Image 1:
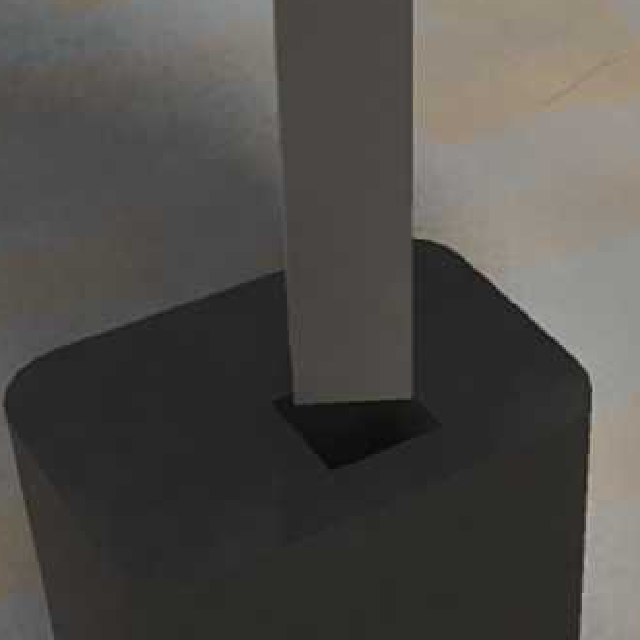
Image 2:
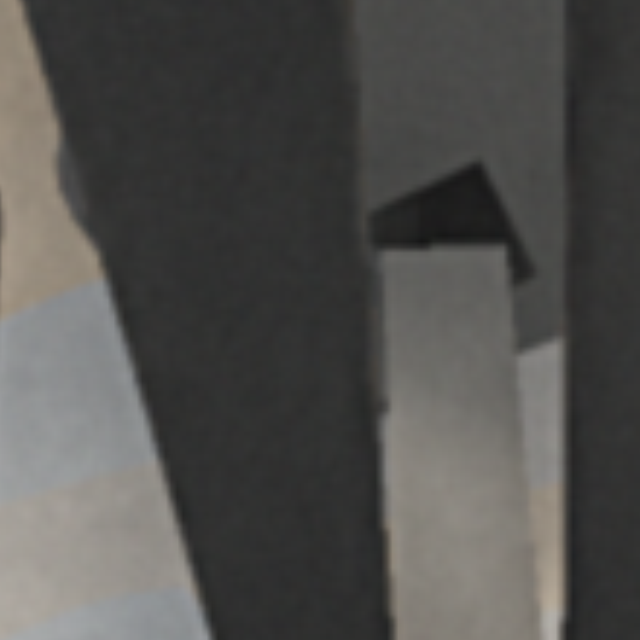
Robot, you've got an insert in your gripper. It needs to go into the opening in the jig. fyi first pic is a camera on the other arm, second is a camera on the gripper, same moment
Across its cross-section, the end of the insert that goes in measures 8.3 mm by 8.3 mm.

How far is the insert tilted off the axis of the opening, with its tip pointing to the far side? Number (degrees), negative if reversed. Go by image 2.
1
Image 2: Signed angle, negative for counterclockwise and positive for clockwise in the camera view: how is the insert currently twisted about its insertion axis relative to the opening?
25°
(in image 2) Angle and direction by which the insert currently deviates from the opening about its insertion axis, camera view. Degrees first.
25° clockwise
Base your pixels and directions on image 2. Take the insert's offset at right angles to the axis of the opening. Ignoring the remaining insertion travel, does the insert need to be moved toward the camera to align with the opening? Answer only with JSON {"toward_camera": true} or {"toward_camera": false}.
{"toward_camera": true}
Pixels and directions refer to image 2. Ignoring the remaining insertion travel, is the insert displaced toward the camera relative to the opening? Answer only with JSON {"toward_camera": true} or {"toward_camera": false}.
{"toward_camera": false}
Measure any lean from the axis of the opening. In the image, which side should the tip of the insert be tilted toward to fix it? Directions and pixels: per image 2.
Right
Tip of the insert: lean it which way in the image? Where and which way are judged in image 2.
Right
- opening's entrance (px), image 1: (356, 413)
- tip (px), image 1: (349, 366)
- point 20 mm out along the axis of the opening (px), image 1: (342, 184)
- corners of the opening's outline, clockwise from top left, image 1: (270, 401), (379, 359), (443, 425), (331, 471)
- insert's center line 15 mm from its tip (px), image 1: (344, 186)
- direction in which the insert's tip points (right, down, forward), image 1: [-0.03, 0.79, 0.61]
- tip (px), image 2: (445, 305)
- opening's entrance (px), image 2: (449, 247)
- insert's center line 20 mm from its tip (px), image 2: (458, 494)
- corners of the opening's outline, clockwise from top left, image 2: (356, 218), (480, 158), (539, 275), (420, 329)
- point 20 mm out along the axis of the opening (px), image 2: (453, 436)
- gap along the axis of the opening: 5 mm
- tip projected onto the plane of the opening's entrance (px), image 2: (444, 259)
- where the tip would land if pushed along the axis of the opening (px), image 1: (352, 421)
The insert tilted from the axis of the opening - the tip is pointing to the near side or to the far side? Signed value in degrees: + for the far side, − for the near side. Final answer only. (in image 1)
-1
